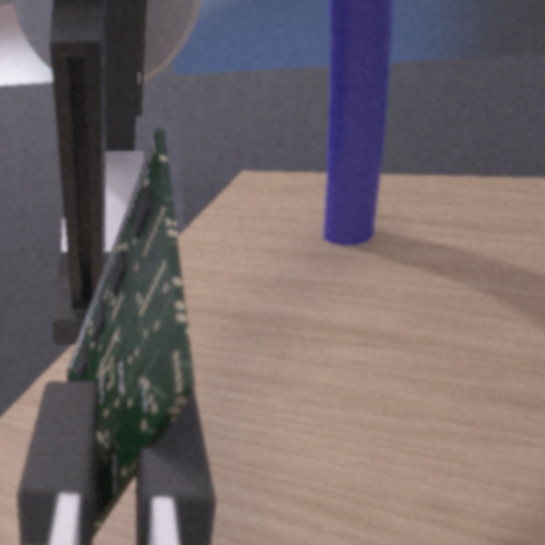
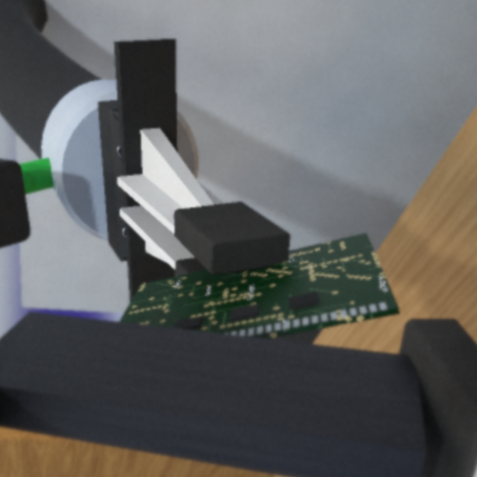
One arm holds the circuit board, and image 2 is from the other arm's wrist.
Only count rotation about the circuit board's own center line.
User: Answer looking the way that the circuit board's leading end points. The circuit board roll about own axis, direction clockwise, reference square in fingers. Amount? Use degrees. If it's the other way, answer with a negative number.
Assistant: 16

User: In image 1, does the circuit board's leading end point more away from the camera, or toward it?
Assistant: Away

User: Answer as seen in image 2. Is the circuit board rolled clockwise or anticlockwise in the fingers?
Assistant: Anticlockwise
